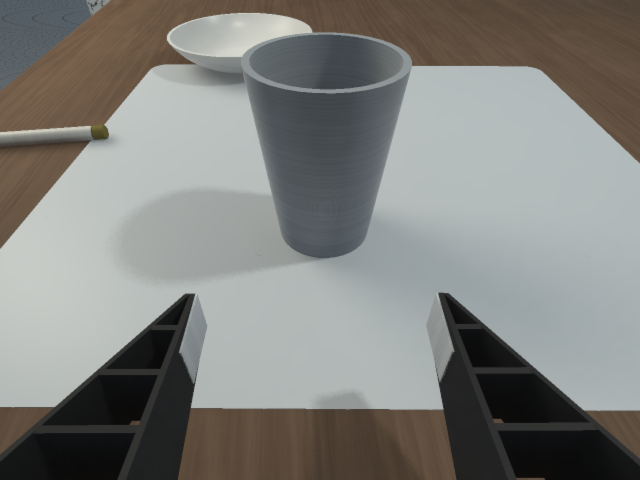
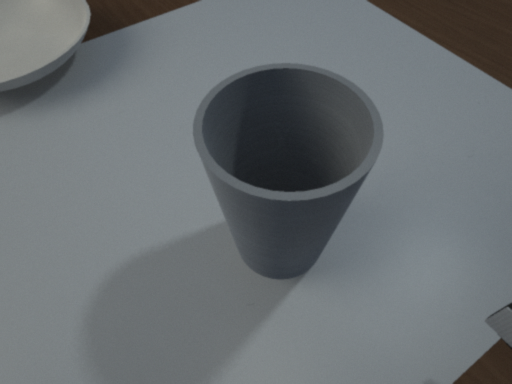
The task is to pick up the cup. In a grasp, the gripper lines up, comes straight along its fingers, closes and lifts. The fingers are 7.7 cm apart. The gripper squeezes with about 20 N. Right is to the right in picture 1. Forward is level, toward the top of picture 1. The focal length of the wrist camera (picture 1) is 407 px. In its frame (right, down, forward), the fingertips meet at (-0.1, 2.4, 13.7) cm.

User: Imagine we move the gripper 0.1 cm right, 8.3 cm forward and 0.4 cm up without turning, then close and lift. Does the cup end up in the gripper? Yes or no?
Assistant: Yes
